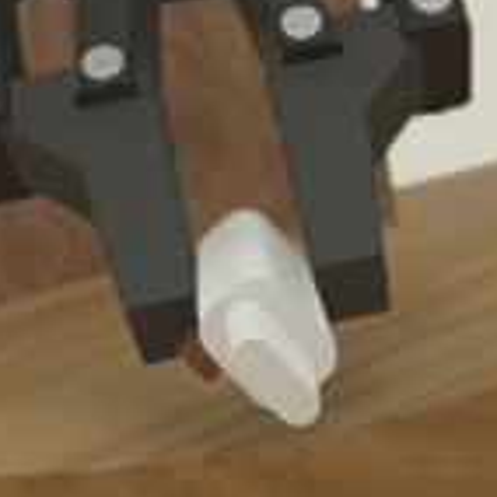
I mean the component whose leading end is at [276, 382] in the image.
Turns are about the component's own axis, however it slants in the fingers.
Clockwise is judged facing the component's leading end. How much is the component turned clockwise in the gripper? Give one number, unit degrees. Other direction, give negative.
-29

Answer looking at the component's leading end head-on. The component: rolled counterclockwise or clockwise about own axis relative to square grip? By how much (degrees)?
Counterclockwise, 29 degrees

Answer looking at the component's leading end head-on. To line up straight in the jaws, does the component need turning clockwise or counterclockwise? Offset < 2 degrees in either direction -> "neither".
Clockwise
